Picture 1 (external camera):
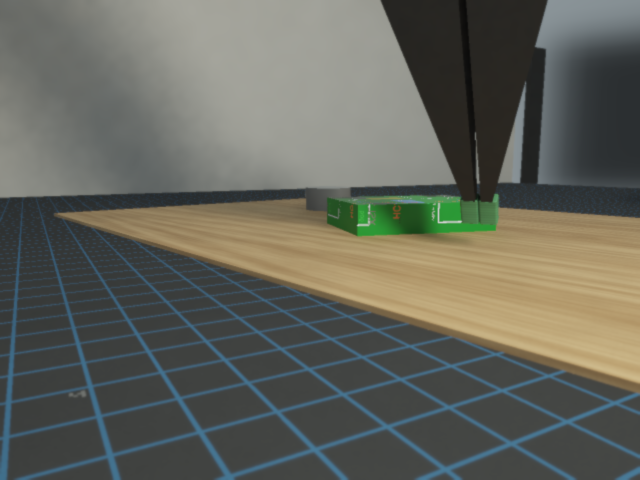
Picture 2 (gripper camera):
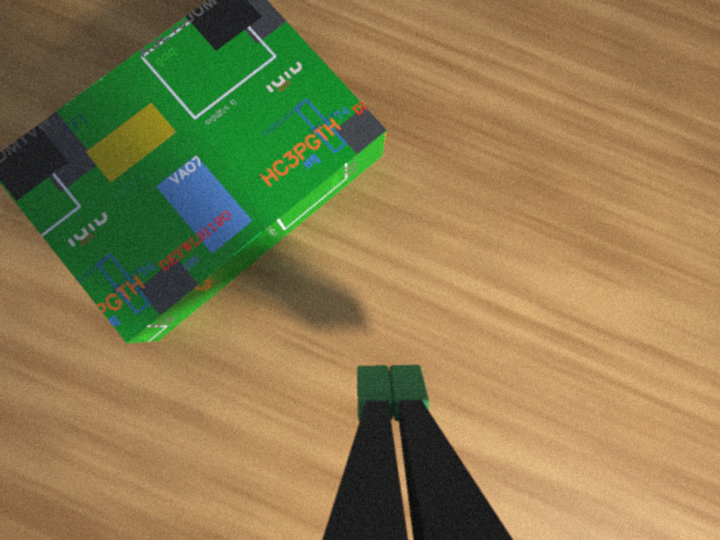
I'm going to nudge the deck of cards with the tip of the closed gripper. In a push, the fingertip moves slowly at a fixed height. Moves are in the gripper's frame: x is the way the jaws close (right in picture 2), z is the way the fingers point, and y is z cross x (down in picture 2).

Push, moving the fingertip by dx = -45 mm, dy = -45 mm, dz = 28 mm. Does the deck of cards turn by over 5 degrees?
No
